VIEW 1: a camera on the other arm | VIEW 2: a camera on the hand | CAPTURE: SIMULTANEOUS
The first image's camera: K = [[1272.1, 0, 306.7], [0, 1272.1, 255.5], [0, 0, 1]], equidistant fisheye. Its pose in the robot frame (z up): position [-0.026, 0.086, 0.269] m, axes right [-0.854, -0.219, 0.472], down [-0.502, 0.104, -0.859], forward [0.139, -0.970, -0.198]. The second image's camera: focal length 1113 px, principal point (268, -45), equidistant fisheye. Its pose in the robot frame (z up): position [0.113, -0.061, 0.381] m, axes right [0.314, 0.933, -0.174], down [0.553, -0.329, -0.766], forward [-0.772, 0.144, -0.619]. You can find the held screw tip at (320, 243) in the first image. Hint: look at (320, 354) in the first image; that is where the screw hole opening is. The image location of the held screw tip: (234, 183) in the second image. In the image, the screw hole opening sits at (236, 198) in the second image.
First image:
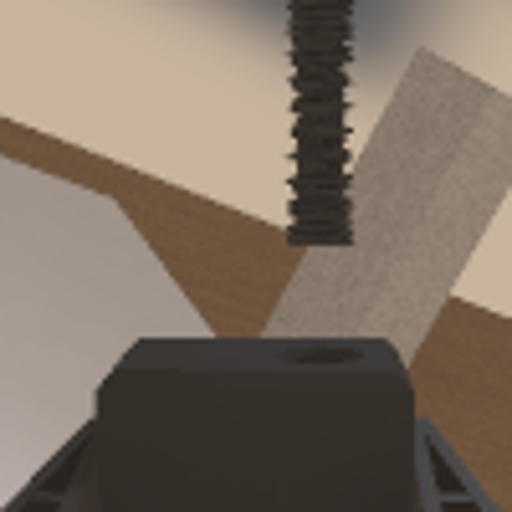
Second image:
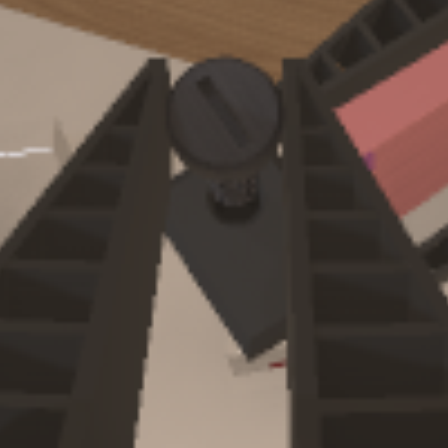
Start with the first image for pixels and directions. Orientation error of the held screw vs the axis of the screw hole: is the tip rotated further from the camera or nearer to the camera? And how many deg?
0.0°
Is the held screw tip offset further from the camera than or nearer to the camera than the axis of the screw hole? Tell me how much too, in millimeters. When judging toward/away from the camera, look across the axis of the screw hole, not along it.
0.0 mm
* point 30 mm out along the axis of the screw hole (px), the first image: (320, 87)
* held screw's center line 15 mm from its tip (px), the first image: (320, 109)
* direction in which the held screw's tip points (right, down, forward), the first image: [0.00, 0.99, 0.11]
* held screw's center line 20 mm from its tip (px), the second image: (230, 154)
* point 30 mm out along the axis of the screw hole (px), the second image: (230, 159)
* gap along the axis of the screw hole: 12.6 mm
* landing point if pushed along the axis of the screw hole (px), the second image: (236, 198)
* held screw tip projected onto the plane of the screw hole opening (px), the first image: (320, 354)
